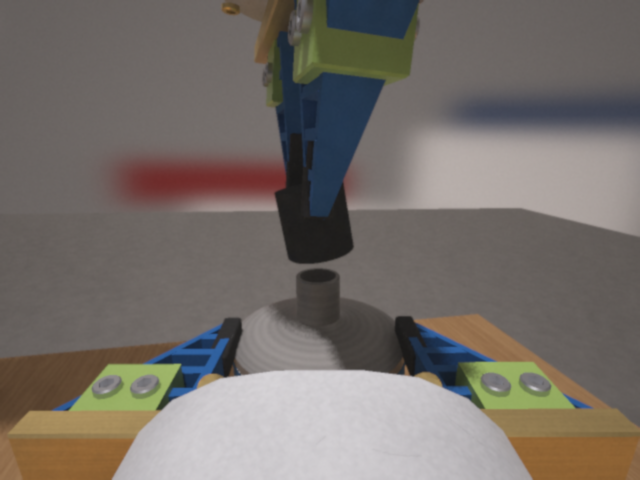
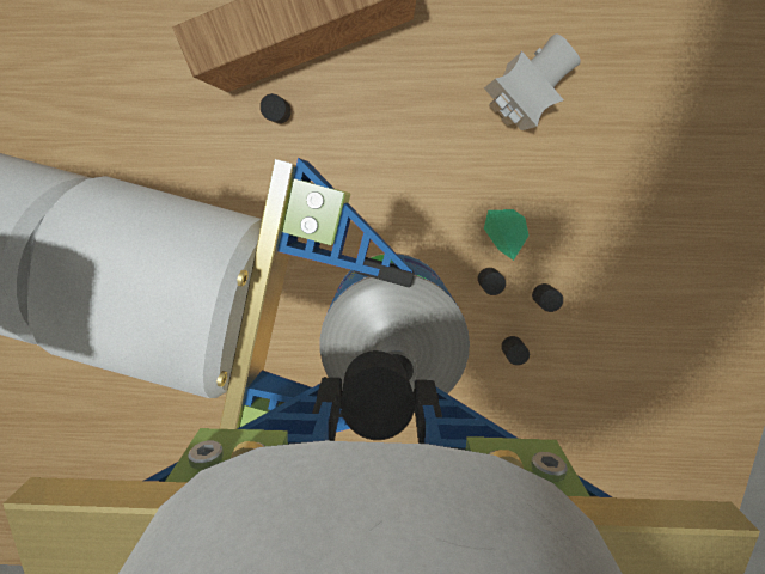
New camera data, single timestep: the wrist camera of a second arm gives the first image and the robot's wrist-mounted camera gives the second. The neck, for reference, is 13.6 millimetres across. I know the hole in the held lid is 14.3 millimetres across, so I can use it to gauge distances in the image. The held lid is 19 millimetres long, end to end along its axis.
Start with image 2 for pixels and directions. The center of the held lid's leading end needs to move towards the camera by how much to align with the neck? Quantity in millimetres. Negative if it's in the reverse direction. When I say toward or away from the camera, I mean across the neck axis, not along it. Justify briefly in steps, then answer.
Image 2: leading end at (375, 381), neck at (395, 370)
Image 1: leading end at (320, 252), neck at (317, 275)
Let g be the gap along the axis, d the offset away from image 2's camera, and s the offset to the right in image 2
s ≈ -6.2 mm
In image 2 it looks 2.9 mm out along the axis: 0.42 g + 0.91 d + 0.05 s = 2.9
In image 1 it looks 6.5 mm out along the axis: 0.93 g + 0.1 d + 0.35 s = 6.5
Solving: g = 9.4 mm, d = -0.8 mm
So: -0.8
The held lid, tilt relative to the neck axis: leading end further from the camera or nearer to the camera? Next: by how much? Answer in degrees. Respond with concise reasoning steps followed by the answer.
Leading end at (375, 381)
10 mm back along its center line: (376, 392)
If it were straight, that would be at (375, 398)
The difference has a component of 5.4 px nearer to the camera
At about 3.38 px/mm, that's 5.4 / 3.38 = 1.6 mm
Its back end leans asin(1.6 / 10) = 9° that way, so its leading end points further from the camera
So: Further, 9°
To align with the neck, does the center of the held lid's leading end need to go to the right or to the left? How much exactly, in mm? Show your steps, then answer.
Leading end at (375, 381), neck at (395, 370)
Gap along the axis ≈ 9.5 mm
Pushed straight on, it lands at (376, 368)
Its miss has a component of 19.6 px to the left
Scale that way ≈ 3.15 px/mm
Offset = 19.6 / 3.15 = 6.2 mm
So: Right, 6.2 mm
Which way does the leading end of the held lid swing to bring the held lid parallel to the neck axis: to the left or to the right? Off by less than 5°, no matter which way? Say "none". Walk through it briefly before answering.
Leading end at (375, 381)
10 mm back along its center line: (376, 392)
If it were straight, that would be at (375, 398)
The difference has a component of 1.9 px to the right
At about 3.68 px/mm, that's 1.9 / 3.68 = 0.5 mm
Its back end leans asin(0.5 / 10) = 3° that way, so its leading end points to the left
So: none
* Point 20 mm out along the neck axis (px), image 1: (317, 211)
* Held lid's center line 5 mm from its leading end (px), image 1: (317, 235)
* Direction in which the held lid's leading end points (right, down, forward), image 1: [0.18, 0.95, 0.25]
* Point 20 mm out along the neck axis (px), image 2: (398, 401)
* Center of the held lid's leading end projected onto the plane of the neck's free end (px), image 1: (321, 283)
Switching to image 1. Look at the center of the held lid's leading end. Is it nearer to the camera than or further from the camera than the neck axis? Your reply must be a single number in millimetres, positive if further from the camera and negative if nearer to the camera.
-6.2
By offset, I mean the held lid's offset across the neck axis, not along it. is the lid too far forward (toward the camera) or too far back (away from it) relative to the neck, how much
too far forward, 6.2 mm
